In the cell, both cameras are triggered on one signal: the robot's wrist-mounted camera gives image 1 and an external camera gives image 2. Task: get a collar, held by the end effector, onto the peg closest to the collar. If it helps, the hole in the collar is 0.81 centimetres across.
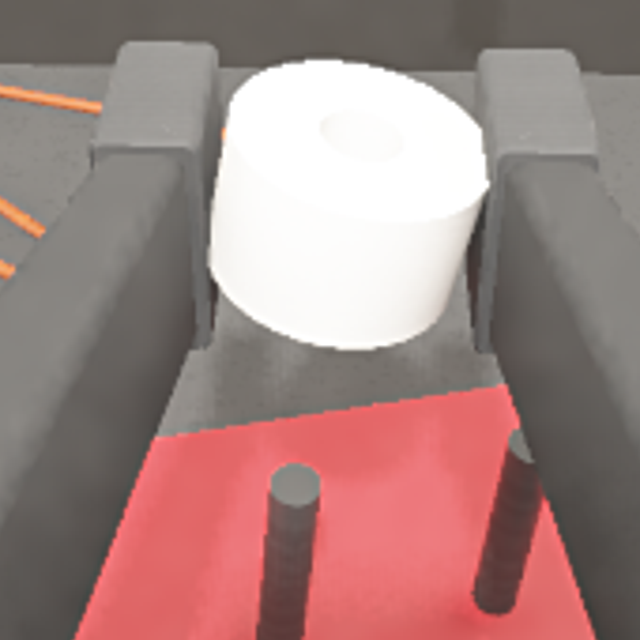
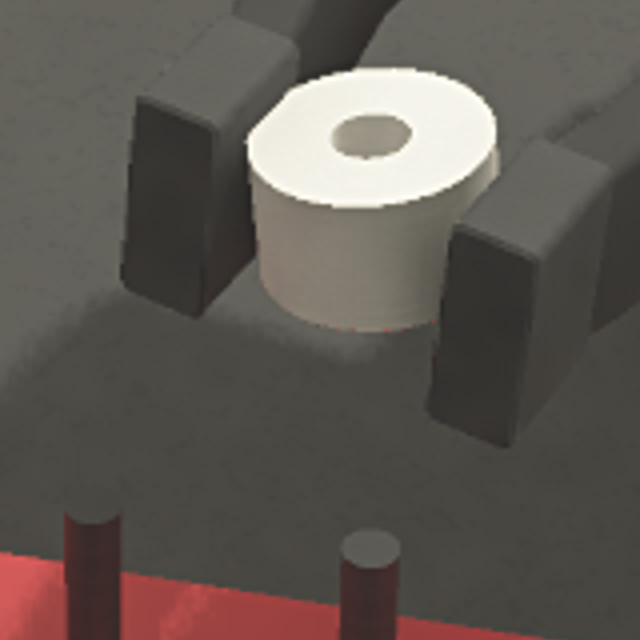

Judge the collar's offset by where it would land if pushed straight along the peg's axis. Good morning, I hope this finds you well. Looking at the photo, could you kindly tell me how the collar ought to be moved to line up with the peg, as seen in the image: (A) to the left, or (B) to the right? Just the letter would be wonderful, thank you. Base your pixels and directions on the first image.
A

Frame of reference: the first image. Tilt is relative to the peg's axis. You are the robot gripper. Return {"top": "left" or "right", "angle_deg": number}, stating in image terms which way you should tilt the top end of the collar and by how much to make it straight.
{"top": "left", "angle_deg": 6.5}

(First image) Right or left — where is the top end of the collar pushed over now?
It is pushed over to the right.

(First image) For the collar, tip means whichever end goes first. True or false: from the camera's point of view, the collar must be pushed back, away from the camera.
True

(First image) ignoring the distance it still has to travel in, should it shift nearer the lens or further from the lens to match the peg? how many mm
further from the lens, 2.1 mm

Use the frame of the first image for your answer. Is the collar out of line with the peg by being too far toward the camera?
Yes
